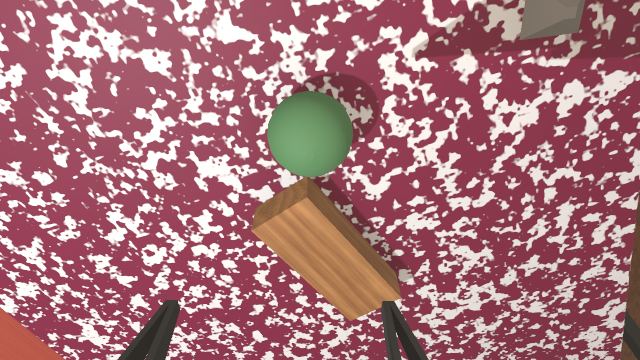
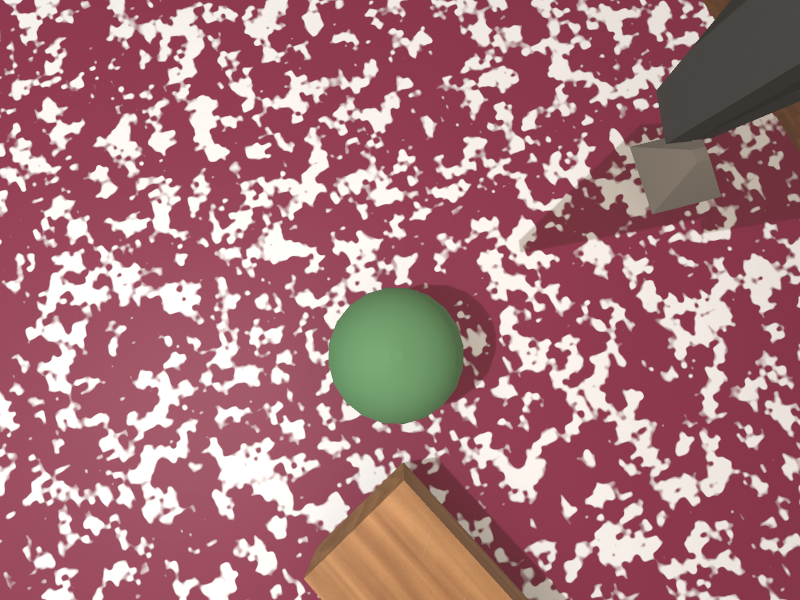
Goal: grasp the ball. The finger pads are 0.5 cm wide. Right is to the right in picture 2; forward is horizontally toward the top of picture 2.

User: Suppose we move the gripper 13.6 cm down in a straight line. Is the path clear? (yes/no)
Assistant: yes
